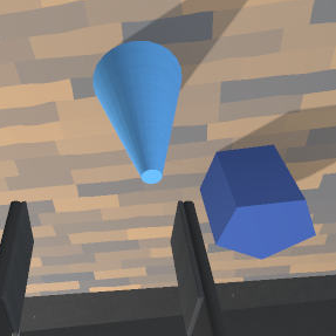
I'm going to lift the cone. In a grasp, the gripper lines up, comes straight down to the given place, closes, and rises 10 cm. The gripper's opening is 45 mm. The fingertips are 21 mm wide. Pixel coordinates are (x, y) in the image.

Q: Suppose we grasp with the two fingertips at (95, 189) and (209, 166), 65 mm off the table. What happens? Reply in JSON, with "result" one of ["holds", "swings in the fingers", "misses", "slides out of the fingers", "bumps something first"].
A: {"result": "holds"}
